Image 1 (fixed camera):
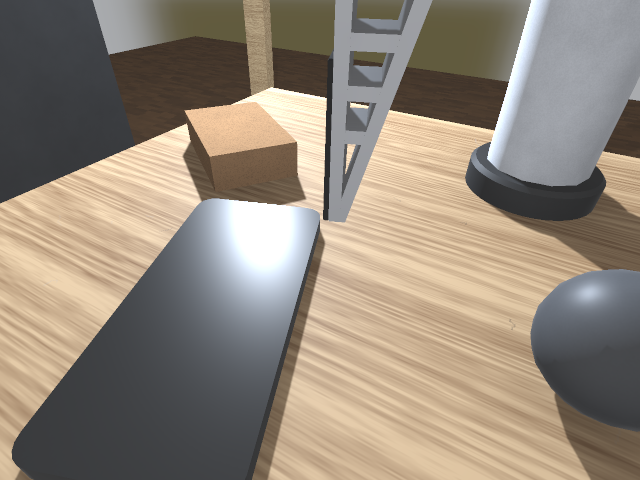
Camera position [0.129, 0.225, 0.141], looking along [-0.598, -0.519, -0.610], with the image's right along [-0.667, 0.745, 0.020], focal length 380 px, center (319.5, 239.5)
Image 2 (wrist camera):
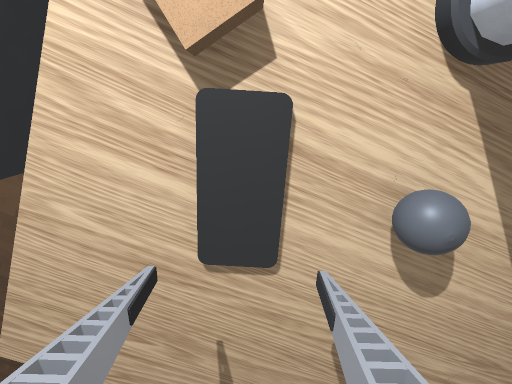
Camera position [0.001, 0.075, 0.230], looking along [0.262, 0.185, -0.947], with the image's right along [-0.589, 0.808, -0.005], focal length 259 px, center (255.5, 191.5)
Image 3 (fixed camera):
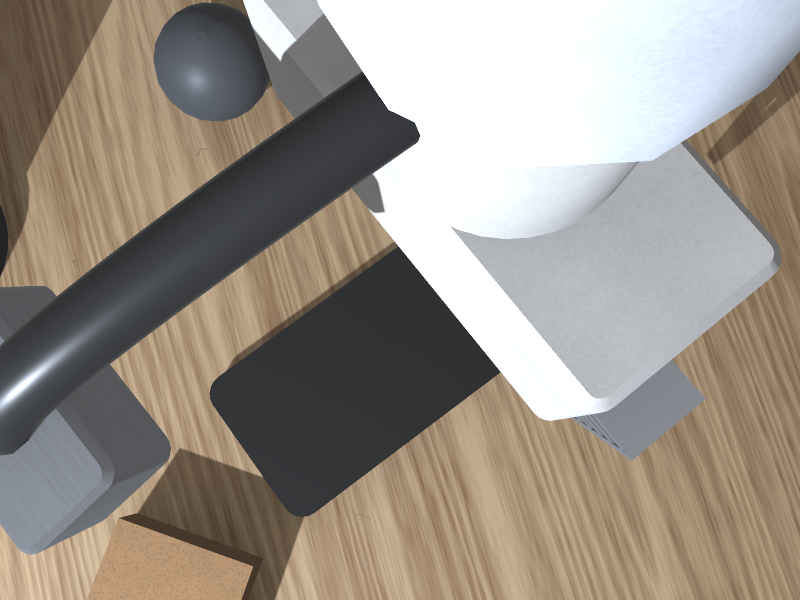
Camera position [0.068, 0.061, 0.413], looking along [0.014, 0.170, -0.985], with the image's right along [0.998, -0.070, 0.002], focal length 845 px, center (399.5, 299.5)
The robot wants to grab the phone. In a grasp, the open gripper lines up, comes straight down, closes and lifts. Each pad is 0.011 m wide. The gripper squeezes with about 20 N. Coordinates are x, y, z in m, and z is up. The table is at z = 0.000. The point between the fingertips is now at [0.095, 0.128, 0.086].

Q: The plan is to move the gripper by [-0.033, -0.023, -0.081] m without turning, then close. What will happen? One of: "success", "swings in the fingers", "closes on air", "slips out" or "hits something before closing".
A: success

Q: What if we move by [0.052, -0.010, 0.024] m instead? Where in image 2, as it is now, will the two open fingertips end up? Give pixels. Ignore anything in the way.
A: [86, 347] and [257, 352]

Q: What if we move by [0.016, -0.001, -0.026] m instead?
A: [158, 266] and [294, 270]

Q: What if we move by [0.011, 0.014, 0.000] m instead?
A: [167, 294] and [322, 299]

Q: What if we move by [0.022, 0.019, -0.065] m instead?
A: [188, 256] and [301, 259]
